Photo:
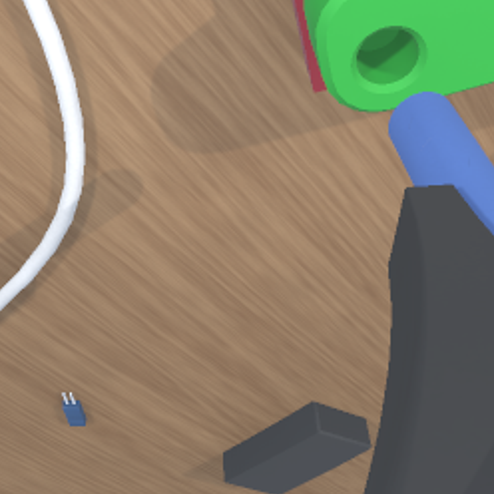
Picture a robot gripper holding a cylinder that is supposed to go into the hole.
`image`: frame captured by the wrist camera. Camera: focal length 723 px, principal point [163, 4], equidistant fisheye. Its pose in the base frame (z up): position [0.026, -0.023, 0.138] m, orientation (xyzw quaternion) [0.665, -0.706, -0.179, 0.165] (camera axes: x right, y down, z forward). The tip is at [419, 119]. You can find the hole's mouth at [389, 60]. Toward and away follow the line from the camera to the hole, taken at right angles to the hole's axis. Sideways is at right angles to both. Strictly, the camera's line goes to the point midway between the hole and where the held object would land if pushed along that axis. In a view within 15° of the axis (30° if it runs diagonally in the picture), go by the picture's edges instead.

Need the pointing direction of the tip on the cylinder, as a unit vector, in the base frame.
[-0.12, 0.01, -0.99]
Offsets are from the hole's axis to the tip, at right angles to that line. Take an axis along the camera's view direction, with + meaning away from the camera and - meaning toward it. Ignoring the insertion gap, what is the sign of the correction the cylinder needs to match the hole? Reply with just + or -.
-
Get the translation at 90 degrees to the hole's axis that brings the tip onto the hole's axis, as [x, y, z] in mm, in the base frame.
[0.9, 0.9, 0.0]
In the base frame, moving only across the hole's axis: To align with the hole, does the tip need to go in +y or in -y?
+y
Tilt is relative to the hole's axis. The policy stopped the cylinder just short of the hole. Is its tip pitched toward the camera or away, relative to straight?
Its tip is pitched away from the camera.
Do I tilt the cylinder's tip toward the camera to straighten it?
Yes.
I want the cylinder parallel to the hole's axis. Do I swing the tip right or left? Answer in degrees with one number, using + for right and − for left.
+4
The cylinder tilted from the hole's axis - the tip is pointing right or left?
left
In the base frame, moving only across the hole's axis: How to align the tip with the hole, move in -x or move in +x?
+x
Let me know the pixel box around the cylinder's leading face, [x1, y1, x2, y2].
[392, 94, 446, 144]
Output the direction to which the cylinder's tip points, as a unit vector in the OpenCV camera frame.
[0.00, -0.37, 0.93]
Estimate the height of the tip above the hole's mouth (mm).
17.3
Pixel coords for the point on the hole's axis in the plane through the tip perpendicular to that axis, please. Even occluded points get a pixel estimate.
[415, 115]
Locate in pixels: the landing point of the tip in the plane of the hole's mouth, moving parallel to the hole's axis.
[393, 64]
